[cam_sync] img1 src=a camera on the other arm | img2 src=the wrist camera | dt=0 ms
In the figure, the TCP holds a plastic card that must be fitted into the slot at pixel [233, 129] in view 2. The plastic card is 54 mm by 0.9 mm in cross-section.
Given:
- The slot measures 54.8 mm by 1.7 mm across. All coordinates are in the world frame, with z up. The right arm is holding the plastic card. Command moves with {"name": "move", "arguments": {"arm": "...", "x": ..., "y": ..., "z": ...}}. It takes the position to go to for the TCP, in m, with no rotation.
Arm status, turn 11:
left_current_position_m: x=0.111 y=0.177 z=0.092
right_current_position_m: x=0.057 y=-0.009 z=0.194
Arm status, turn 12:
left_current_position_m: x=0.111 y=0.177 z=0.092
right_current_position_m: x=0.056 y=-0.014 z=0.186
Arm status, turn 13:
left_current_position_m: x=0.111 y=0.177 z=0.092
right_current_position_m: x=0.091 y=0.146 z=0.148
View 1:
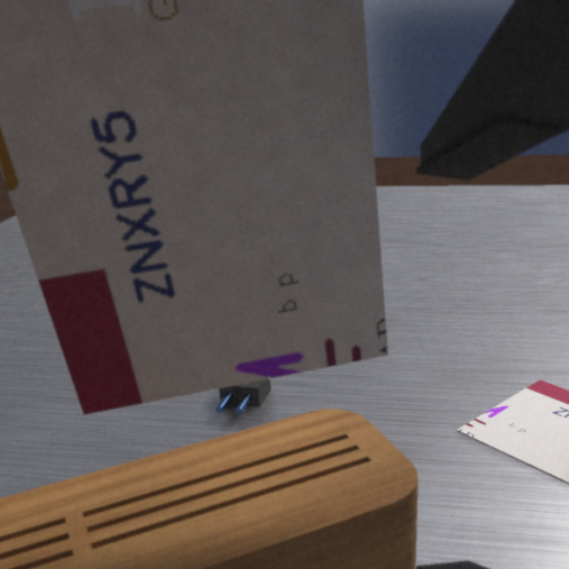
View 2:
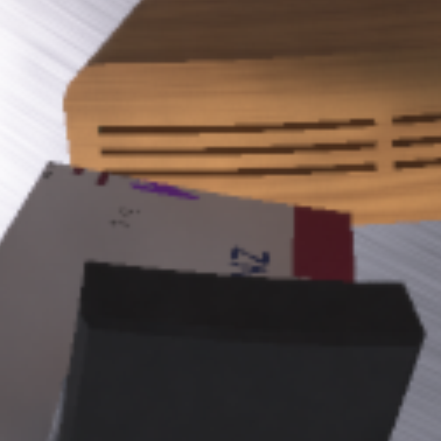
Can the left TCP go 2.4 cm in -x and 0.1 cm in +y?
{"name": "move", "arguments": {"arm": "left", "x": 0.087, "y": 0.178, "z": 0.092}}
